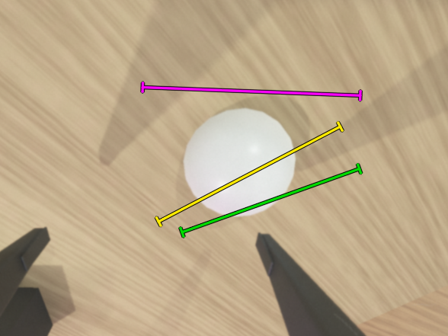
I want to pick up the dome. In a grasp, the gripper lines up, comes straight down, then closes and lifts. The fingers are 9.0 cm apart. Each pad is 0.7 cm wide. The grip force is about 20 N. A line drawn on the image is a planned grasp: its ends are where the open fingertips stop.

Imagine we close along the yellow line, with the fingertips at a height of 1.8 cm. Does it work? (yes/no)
no
